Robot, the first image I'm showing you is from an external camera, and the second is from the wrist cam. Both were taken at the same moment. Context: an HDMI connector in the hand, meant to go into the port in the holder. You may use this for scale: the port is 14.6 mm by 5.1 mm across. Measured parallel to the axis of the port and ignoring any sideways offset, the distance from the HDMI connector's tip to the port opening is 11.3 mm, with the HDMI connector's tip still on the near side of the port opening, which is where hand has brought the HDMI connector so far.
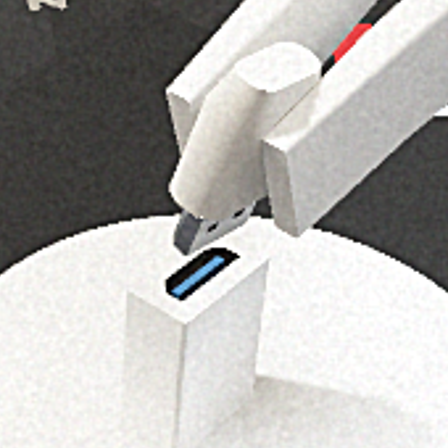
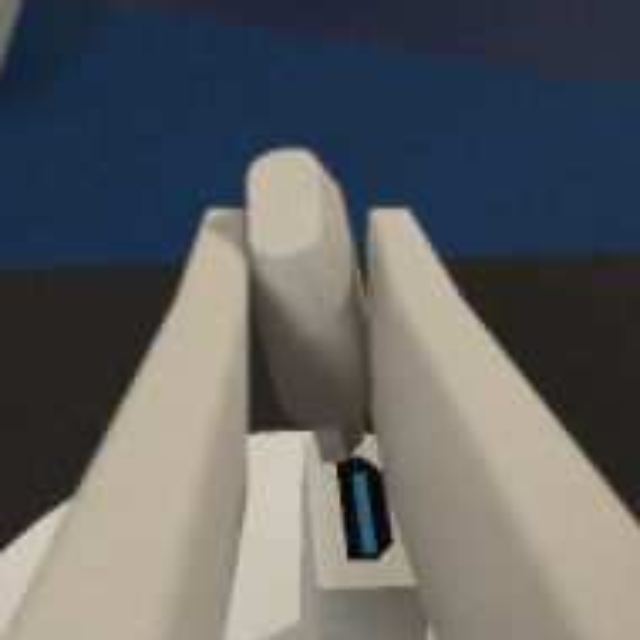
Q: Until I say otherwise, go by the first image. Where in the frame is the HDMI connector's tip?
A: (205, 232)

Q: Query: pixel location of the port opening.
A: (198, 271)

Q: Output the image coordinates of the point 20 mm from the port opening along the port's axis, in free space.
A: (208, 167)

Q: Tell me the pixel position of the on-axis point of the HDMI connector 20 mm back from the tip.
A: (250, 128)

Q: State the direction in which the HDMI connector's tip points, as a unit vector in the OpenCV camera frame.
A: [-0.22, 0.71, 0.67]

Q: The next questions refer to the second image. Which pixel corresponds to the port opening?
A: (364, 506)

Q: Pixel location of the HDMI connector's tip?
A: (339, 407)

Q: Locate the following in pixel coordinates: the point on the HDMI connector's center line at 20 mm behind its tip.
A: (305, 279)

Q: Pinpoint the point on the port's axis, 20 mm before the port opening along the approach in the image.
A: (371, 364)

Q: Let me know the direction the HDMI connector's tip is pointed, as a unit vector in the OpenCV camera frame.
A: [0.20, 0.79, 0.57]

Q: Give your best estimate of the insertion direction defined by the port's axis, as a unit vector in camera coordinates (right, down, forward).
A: [0.00, 0.89, 0.47]

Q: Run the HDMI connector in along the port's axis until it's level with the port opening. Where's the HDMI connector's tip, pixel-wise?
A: (336, 484)

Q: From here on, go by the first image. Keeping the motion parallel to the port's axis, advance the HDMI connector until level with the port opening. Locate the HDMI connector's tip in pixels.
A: (199, 289)

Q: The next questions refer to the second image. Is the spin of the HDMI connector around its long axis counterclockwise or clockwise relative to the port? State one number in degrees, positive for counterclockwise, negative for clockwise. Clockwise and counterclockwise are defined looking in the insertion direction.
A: -2

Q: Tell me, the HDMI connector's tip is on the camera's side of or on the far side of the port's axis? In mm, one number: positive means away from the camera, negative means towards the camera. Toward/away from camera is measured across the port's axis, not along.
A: 2.8

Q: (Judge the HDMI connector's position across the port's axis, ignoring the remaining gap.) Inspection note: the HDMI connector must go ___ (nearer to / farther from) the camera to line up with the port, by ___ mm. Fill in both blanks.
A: Nearer to, 2.8 mm

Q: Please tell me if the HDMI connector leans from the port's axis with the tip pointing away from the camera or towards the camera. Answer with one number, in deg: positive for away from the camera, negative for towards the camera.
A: 9

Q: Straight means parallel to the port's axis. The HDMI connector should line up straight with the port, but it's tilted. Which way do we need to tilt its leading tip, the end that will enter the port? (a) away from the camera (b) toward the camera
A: b

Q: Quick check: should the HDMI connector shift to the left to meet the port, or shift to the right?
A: It should shift to the right.

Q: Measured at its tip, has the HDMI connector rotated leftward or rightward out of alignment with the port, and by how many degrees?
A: Rightward, 11°

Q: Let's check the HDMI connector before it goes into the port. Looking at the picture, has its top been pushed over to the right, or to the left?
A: Left

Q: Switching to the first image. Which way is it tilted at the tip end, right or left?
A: left

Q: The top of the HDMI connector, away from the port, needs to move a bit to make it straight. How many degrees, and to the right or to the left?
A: 14° to the left
